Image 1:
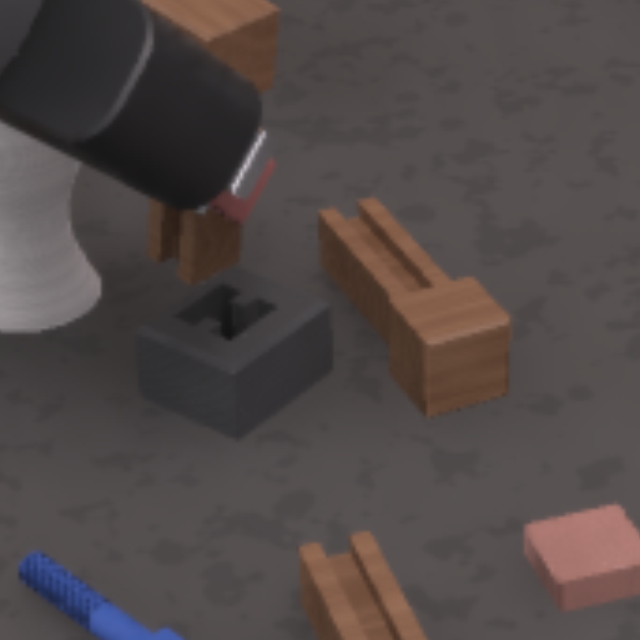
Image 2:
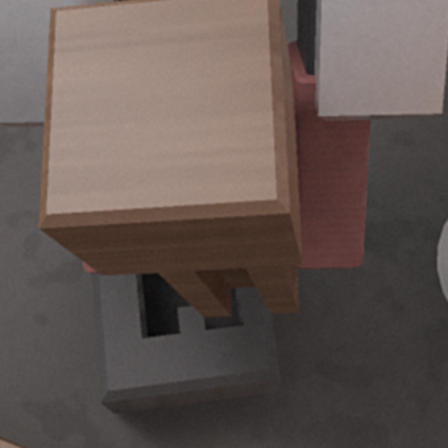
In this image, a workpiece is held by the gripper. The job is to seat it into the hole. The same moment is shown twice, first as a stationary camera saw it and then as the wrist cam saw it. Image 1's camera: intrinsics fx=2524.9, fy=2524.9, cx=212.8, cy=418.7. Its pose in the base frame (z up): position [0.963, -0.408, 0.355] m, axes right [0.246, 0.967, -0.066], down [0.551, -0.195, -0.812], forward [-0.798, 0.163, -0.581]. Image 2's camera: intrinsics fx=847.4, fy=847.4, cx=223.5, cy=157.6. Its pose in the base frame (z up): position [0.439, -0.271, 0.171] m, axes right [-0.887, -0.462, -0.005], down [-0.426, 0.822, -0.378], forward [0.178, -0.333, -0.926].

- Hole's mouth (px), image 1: (225, 311)
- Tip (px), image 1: (192, 261)
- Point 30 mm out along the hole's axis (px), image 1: (217, 204)
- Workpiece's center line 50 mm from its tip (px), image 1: (204, 86)
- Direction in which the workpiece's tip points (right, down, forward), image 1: [-0.06, 0.77, 0.64]
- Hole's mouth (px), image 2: (187, 282)
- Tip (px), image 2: (250, 269)
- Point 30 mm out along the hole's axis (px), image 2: (177, 233)
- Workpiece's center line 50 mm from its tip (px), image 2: (201, 177)
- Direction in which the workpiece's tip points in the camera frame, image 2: [0.14, 0.33, 0.93]
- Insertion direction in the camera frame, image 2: [0.00, 0.38, 0.93]
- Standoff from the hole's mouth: 9 mm
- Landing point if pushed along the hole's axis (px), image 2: (249, 282)
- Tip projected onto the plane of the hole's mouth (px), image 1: (195, 294)
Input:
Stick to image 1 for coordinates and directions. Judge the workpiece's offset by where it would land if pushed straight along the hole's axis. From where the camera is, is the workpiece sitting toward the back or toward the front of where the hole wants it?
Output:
back
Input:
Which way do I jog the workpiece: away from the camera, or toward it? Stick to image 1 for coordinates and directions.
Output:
toward
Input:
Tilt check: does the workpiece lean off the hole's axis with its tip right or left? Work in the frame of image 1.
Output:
Left
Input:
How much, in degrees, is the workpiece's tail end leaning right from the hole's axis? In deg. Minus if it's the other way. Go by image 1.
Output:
7
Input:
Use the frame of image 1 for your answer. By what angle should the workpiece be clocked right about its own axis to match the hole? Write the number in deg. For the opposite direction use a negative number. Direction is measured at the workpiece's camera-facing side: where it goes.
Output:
6
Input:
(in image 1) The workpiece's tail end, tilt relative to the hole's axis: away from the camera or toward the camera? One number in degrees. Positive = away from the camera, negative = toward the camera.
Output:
-5
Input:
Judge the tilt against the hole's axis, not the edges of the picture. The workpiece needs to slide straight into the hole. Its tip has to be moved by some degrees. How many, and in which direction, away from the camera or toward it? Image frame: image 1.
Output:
5 degrees, toward the camera.
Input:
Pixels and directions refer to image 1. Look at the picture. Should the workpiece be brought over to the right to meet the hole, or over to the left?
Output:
right
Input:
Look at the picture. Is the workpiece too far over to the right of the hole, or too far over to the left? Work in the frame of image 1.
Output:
left
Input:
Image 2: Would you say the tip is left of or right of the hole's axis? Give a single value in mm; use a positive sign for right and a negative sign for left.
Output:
11
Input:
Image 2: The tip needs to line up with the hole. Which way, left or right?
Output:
Left
